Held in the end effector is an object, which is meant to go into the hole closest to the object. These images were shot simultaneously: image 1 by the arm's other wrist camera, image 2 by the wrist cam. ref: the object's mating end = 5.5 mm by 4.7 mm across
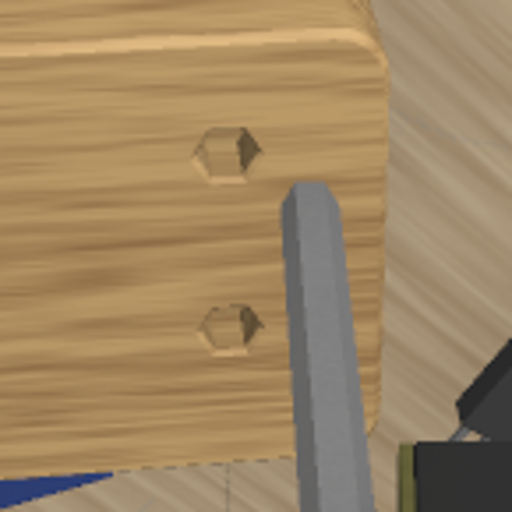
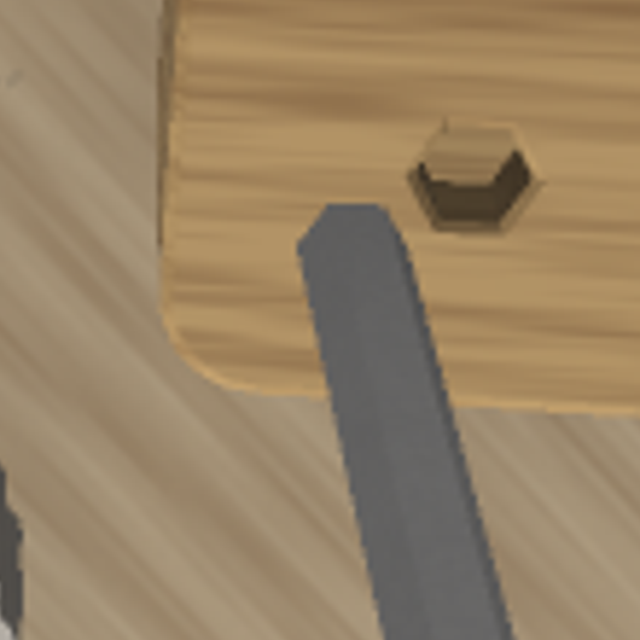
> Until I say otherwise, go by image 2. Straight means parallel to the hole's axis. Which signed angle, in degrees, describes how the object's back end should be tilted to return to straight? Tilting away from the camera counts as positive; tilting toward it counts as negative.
-10°
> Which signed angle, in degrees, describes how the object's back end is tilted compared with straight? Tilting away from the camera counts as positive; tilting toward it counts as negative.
+10°
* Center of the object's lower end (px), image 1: [309, 204]
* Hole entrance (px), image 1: [227, 156]
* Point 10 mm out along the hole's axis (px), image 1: [237, 215]
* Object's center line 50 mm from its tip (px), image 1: [336, 495]
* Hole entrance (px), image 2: [475, 177]
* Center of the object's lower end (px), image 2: [351, 243]
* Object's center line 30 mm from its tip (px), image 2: [438, 597]
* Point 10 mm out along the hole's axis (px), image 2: [492, 247]
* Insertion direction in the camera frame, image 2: [0.09, -0.32, 0.94]
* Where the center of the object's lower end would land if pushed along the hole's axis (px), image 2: [341, 178]
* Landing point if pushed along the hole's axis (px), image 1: [297, 148]
